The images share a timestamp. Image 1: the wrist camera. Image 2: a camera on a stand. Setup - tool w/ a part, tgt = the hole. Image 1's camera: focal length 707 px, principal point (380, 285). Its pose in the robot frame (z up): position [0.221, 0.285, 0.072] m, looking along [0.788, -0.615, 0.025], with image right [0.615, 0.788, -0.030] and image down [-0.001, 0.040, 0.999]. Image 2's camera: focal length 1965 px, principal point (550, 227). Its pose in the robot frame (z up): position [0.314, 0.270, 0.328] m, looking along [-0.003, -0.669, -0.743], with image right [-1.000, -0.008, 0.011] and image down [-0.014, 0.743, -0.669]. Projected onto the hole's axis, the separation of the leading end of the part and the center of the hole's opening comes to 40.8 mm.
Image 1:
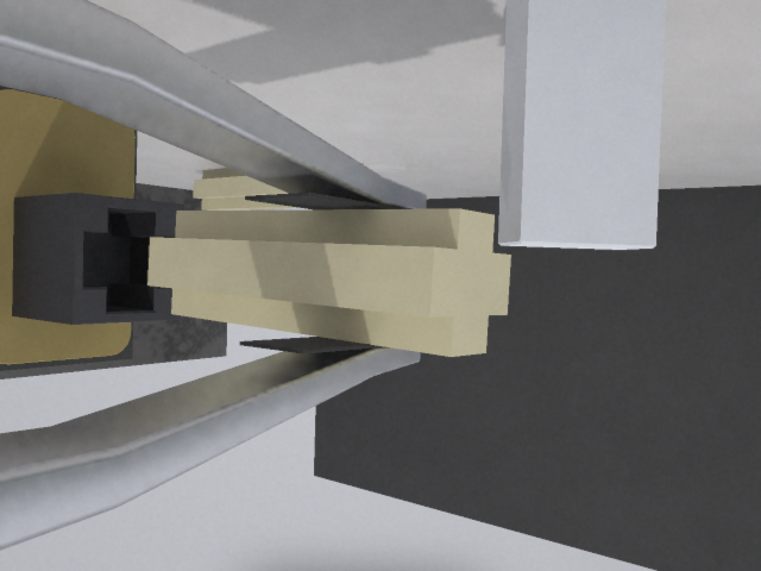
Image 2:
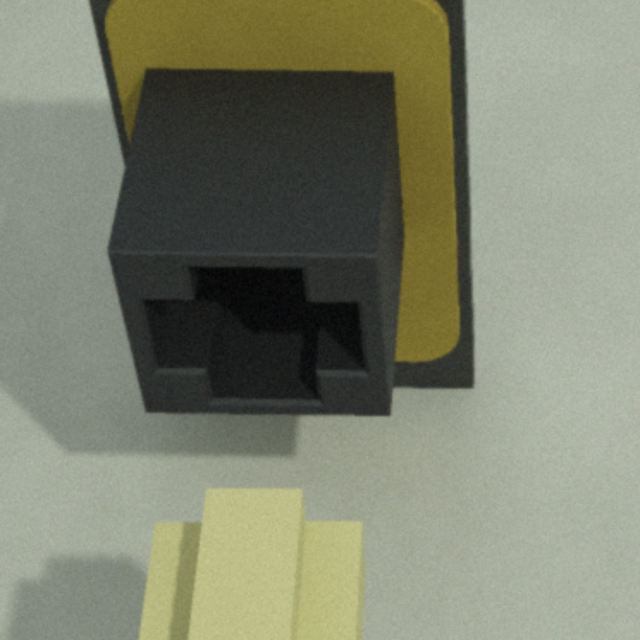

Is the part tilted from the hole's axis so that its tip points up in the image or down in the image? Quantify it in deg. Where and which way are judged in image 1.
1° up
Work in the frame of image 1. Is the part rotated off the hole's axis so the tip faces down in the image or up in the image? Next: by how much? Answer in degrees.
1° up
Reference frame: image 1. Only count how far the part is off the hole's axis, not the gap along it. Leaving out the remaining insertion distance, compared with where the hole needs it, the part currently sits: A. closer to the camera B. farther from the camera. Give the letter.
A
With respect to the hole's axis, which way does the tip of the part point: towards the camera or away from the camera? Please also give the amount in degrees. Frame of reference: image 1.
2° away
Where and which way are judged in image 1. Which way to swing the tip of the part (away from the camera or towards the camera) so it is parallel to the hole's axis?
towards
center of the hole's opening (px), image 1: (133, 260)
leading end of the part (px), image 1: (193, 263)
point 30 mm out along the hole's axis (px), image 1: (186, 262)
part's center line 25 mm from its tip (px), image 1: (246, 267)
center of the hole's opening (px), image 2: (255, 339)
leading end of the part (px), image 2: (262, 548)
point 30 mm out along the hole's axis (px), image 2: (234, 489)
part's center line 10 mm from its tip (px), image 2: (257, 604)
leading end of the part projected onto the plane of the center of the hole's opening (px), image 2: (288, 338)
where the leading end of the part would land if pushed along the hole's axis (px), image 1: (118, 261)
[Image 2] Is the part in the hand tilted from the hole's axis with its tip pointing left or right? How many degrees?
1° left
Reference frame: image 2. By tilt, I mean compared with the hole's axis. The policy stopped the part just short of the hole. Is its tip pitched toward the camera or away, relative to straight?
Its tip is pitched away from the camera.
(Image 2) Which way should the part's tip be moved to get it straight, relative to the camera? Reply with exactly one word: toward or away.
toward
